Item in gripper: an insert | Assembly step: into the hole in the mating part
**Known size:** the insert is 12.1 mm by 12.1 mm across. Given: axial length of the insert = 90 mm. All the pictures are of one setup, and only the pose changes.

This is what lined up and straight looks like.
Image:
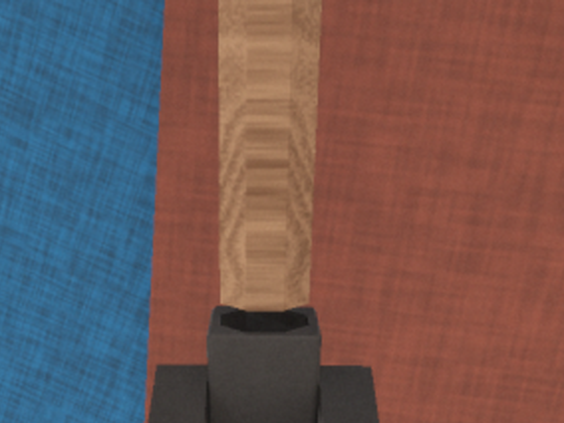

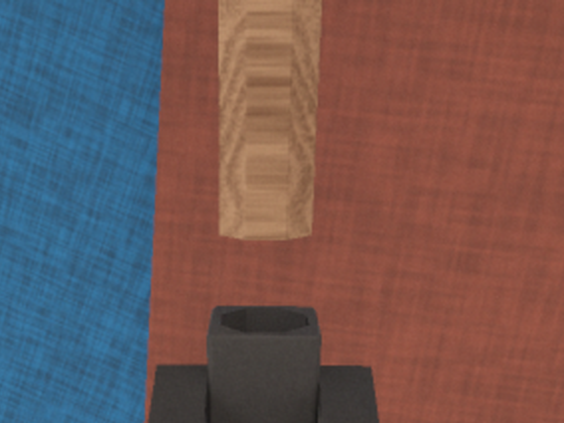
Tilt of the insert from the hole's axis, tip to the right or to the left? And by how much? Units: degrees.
0°

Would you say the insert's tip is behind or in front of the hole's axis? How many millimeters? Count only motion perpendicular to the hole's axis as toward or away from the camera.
0.0 mm
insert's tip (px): [265, 231]
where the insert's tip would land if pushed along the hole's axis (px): [263, 319]

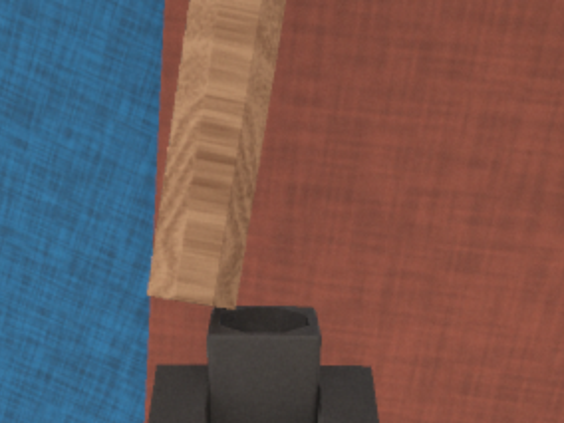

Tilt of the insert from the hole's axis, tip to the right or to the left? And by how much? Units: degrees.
left, 10°

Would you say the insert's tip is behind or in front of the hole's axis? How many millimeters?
in front, 0.6 mm
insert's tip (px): [190, 302]
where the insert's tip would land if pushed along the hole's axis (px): [190, 321]

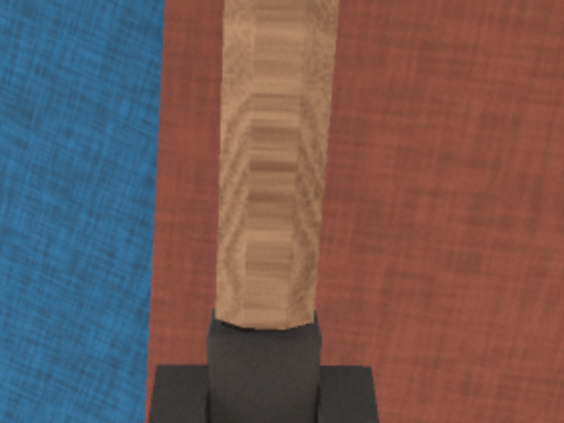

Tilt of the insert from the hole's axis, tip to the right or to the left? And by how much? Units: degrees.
left, 2°

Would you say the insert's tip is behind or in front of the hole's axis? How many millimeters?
in front, 11.6 mm
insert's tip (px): [264, 314]
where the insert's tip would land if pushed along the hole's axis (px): [263, 345]

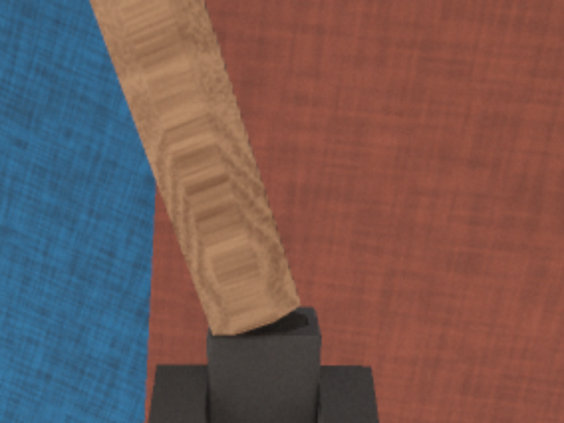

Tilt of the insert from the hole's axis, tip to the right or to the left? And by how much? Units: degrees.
right, 19°

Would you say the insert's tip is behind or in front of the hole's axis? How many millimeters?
in front, 5.7 mm
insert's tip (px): [256, 315]
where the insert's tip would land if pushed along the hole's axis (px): [256, 331]

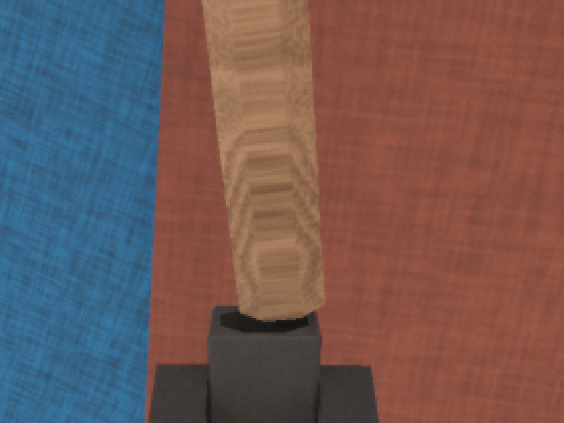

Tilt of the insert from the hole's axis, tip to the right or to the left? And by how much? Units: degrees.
right, 6°

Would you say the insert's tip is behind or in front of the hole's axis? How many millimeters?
behind, 4.7 mm
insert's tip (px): [281, 300]
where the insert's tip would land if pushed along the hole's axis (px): [281, 311]

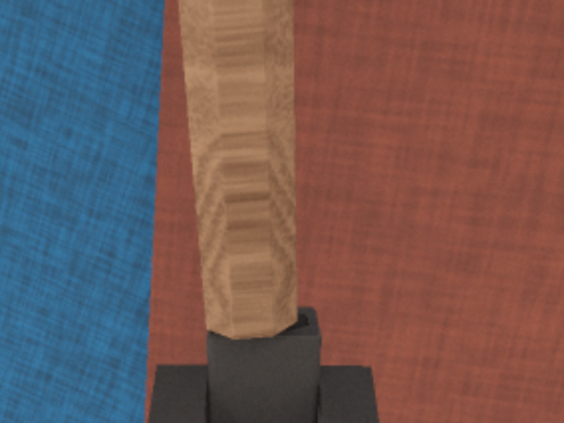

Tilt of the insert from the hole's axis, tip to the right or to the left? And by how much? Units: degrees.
right, 3°

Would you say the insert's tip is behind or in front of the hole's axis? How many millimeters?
in front, 4.4 mm
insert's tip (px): [250, 316]
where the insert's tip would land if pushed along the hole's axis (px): [250, 328]
